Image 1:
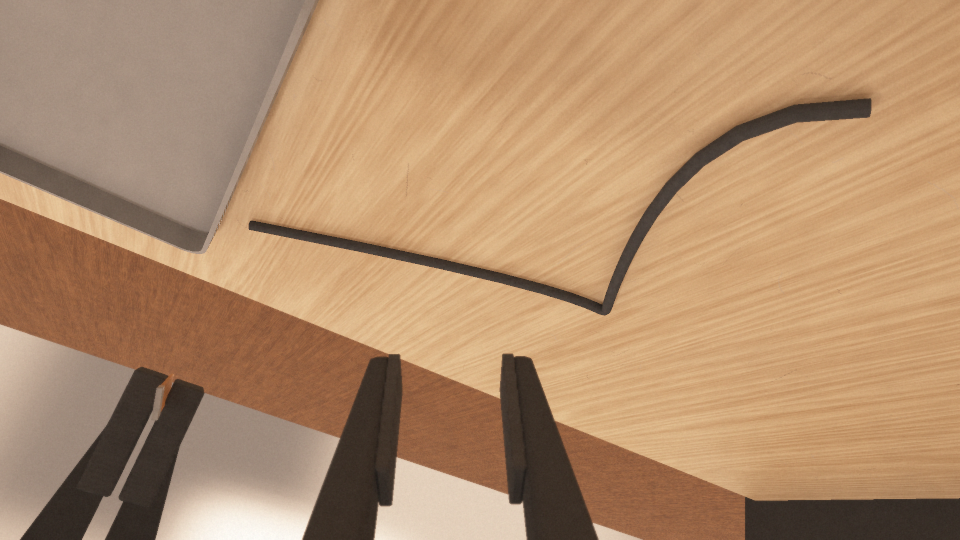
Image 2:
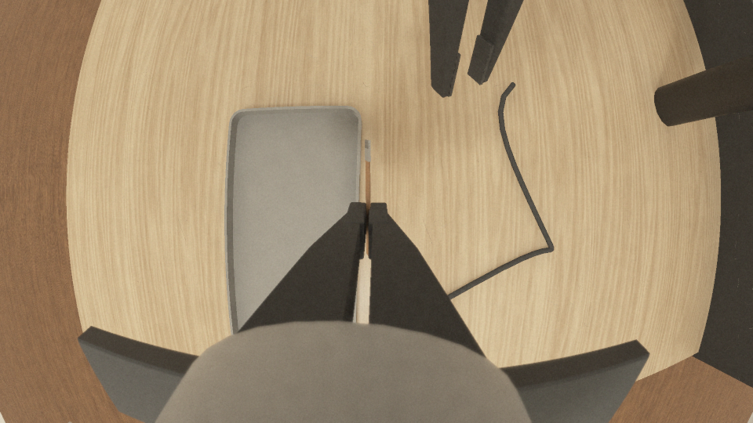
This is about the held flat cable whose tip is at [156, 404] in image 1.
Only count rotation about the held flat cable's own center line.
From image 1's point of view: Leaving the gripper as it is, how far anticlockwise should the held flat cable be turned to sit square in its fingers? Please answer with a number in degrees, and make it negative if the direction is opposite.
-16

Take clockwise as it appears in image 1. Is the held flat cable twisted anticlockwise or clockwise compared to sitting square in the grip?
anticlockwise

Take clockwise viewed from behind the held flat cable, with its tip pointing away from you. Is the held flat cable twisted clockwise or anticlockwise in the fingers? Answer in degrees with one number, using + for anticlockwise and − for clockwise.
-16

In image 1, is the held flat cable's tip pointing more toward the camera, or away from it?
toward
